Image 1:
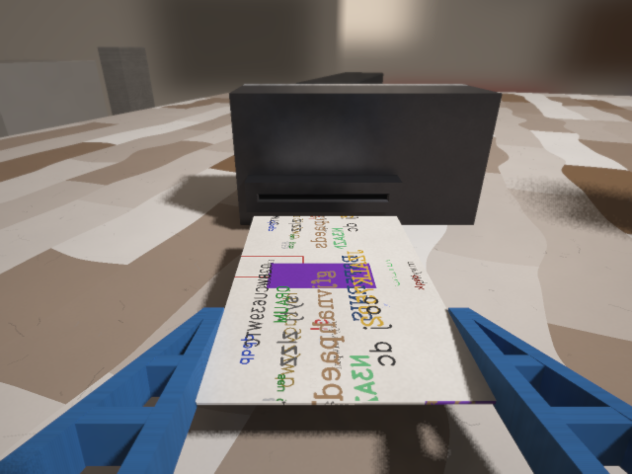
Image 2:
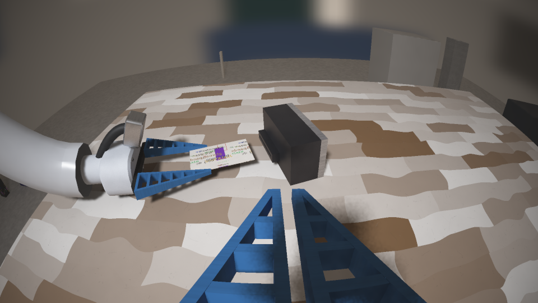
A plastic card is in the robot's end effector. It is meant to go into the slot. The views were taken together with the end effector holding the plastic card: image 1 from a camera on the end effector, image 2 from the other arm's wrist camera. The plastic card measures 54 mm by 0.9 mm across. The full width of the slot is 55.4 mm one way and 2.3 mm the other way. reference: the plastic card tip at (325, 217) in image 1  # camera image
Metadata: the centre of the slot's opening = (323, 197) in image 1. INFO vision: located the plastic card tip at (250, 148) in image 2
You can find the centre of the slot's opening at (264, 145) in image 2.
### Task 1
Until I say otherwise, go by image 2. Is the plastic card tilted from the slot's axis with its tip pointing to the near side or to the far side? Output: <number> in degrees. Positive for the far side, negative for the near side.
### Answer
0

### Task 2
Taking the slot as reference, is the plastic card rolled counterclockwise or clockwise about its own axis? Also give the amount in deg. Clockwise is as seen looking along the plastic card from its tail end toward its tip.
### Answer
0°
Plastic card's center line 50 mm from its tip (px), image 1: (333, 291)
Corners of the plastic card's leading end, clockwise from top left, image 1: (257, 216), (392, 216), (392, 218), (257, 218)
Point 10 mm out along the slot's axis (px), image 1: (324, 206)
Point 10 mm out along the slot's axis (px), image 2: (258, 146)
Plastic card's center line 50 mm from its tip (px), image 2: (215, 156)
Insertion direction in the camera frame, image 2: [0.95, -0.21, 0.22]
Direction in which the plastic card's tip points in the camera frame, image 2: [0.95, -0.21, 0.22]
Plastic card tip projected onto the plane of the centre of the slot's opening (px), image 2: (264, 145)
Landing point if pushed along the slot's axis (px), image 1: (323, 197)

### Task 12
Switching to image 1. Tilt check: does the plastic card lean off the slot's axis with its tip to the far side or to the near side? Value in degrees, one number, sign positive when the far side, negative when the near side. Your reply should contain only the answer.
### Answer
0

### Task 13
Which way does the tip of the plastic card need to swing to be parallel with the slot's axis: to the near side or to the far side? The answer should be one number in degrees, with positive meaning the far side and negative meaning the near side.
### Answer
0

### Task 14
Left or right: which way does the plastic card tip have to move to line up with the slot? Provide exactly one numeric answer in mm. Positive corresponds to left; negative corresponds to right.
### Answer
0.0
